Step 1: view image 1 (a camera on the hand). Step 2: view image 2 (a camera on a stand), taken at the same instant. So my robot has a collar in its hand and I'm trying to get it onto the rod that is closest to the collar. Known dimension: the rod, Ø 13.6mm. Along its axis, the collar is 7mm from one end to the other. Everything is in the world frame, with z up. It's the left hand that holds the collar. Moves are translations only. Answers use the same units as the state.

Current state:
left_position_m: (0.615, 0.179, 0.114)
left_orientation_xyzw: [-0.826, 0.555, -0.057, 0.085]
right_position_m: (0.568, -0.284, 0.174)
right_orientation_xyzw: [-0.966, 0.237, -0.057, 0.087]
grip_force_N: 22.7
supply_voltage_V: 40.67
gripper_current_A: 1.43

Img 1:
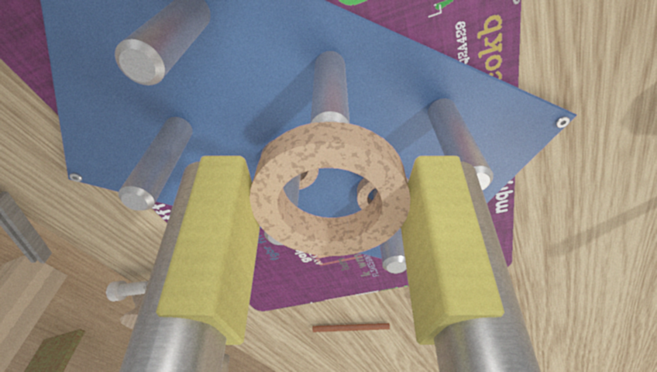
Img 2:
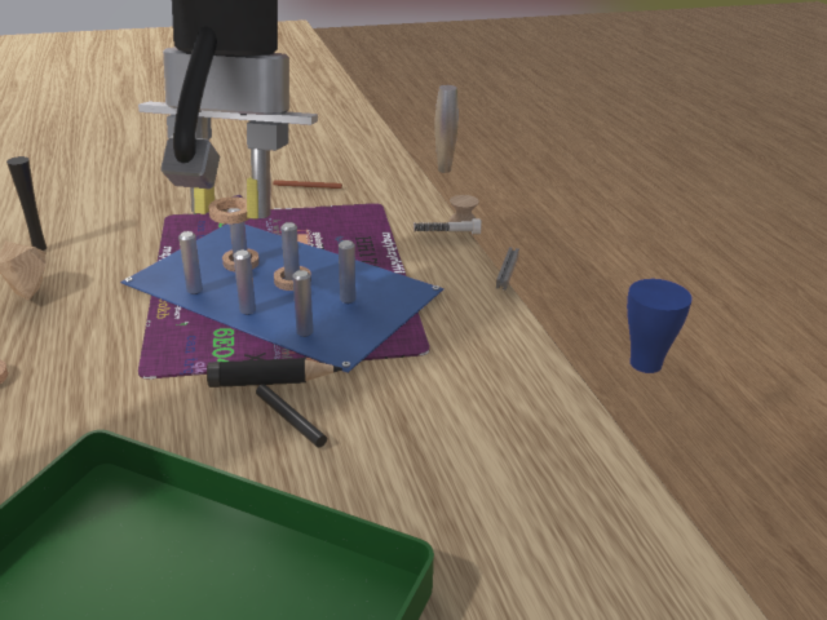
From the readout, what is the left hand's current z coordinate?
0.114 m
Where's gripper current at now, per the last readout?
1.43 A
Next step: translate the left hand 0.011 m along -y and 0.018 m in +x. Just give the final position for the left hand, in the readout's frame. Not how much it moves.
(0.633, 0.168, 0.114)
